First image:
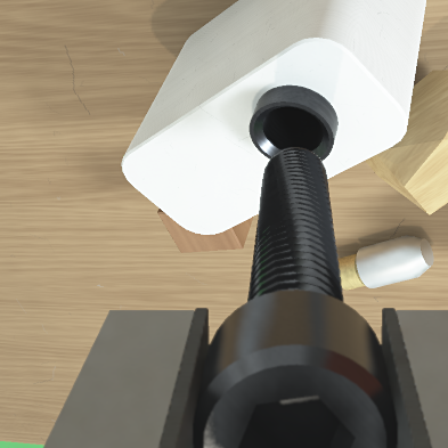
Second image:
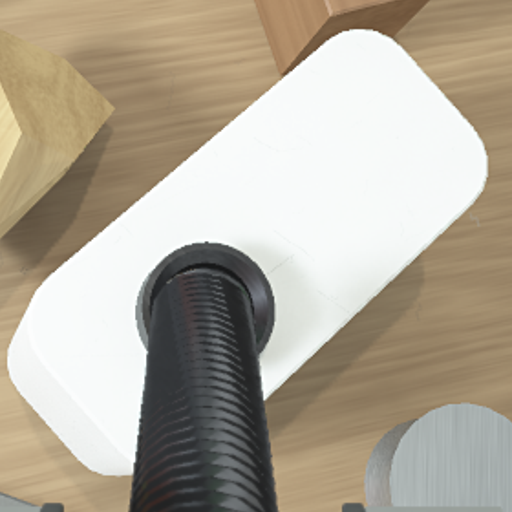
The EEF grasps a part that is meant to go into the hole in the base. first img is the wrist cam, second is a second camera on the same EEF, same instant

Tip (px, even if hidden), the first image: [295, 176]
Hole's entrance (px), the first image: [291, 135]
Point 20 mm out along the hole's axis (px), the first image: [274, 187]
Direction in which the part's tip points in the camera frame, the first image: [0.00, -0.26, 0.97]
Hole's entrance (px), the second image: [209, 308]
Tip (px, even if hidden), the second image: [202, 315]
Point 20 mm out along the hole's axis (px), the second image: [236, 290]
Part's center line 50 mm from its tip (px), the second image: [202, 455]
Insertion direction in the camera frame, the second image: [-0.20, 0.20, 0.96]
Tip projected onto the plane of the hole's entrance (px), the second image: [180, 330]
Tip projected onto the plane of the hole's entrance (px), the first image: [309, 127]

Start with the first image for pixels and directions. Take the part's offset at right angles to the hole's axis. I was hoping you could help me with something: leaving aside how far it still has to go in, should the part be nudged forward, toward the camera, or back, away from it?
back

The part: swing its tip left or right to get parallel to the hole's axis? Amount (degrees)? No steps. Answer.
Right, 5°

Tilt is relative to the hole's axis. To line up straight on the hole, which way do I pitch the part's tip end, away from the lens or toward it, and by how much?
Toward the lens, 29°

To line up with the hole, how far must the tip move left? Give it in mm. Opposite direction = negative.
4.1
